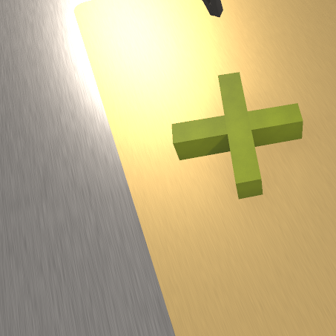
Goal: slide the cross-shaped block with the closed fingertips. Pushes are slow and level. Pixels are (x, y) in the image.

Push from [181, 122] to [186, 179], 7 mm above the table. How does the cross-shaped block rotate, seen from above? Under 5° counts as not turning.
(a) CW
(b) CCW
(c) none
b
